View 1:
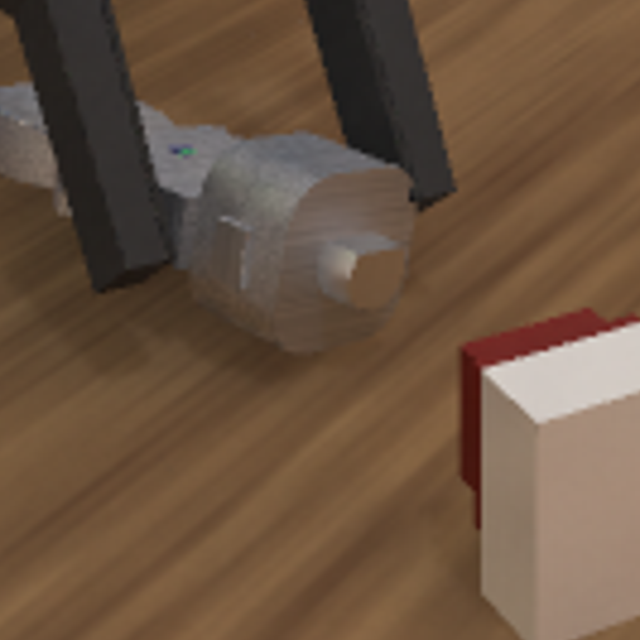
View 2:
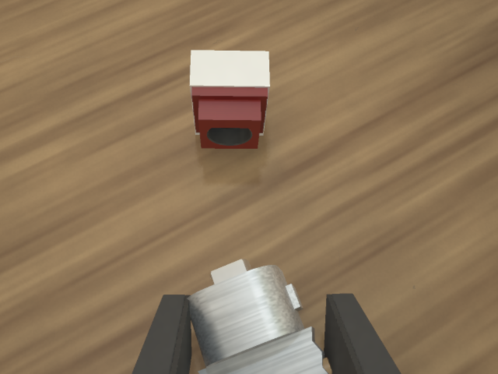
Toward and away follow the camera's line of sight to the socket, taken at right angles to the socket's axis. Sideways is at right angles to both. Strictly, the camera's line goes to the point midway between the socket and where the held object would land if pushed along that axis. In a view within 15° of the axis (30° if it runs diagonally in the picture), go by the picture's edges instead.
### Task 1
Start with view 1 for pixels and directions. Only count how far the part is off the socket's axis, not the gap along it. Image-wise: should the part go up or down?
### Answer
Up

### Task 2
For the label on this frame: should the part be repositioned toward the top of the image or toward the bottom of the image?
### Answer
Top

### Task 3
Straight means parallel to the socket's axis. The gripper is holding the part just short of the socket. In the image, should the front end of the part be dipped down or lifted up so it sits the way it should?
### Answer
down

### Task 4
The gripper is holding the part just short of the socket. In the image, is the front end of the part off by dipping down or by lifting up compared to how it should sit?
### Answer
up

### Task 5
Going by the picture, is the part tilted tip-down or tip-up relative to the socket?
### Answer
tip-up

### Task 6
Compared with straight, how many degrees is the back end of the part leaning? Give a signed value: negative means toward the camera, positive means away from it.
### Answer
-12°

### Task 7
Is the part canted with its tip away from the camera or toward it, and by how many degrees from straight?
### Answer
Tip away from the camera, 12°

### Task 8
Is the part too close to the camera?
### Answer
No.

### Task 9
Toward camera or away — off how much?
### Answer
2 mm away from the camera.
